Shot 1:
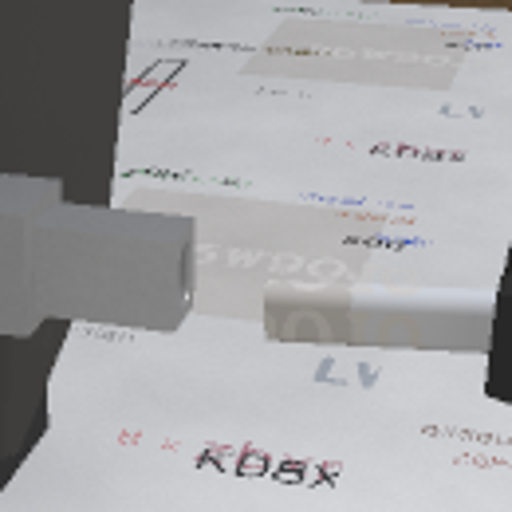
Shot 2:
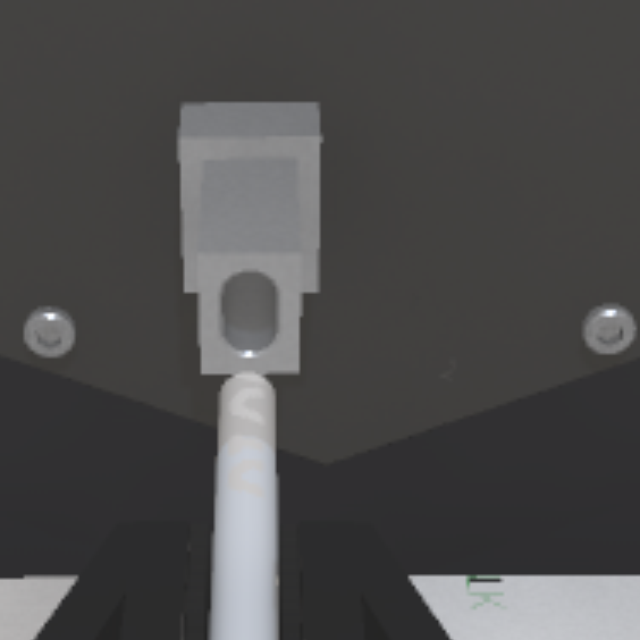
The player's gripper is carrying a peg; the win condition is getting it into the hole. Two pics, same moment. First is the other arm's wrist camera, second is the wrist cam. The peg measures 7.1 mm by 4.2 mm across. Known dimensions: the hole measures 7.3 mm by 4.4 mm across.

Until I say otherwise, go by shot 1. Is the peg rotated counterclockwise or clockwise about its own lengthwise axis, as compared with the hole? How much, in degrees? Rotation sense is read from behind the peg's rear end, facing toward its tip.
0°

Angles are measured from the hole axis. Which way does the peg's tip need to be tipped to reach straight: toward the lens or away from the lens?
Toward the lens, by 2°.

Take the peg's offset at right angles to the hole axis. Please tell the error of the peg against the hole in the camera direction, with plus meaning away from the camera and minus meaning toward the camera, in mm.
+1 mm

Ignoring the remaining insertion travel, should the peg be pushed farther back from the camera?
No.

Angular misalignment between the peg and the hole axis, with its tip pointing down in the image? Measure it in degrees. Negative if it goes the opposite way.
+4

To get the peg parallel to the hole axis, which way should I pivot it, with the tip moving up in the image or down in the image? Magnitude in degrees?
up, 4°
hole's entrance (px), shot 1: (185, 275)
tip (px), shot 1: (268, 310)
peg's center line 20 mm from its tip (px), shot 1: (451, 319)
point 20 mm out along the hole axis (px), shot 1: (362, 296)
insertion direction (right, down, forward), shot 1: [-0.94, -0.15, 0.29]
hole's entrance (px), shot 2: (249, 314)
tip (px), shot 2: (247, 414)
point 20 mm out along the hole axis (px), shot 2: (248, 460)
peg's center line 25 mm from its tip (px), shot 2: (244, 607)
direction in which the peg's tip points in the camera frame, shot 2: [0.00, -0.51, 0.86]
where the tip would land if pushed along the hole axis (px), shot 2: (248, 347)
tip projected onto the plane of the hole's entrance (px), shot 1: (184, 299)

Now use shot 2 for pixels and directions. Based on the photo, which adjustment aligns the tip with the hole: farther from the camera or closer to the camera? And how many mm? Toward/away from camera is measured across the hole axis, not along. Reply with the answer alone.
closer, 3 mm

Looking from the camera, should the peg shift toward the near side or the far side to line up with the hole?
Near side
